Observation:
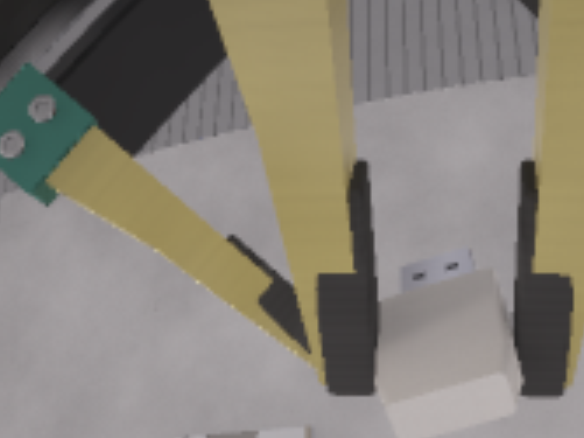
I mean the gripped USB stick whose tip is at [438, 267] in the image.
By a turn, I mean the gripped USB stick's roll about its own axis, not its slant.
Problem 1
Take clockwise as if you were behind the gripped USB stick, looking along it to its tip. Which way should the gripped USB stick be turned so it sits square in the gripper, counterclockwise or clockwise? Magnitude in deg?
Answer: clockwise, 17°

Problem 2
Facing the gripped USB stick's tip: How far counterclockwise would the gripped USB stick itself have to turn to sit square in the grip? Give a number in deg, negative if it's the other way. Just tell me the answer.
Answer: 17

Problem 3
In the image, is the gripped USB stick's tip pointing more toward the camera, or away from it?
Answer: away

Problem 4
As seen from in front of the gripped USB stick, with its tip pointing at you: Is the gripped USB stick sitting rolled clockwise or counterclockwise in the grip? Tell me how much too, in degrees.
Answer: clockwise, 17°
